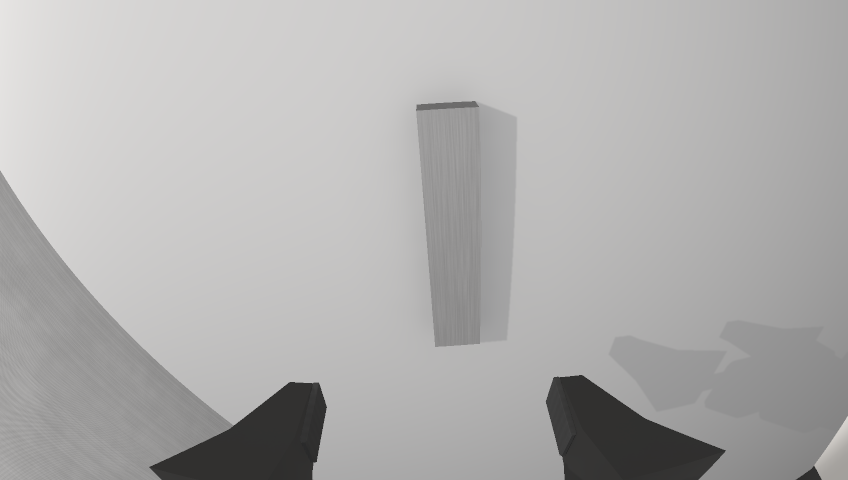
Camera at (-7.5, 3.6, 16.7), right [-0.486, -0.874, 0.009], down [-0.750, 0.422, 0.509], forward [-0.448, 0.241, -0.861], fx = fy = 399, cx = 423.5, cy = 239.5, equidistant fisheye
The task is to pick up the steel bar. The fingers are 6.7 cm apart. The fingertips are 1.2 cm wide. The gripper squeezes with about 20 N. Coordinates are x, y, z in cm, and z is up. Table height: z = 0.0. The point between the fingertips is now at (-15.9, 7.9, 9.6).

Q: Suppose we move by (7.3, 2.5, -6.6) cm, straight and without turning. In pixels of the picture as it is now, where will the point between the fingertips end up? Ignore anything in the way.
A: (279, 151)

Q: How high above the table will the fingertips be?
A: 3.0 cm

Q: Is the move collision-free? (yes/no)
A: yes
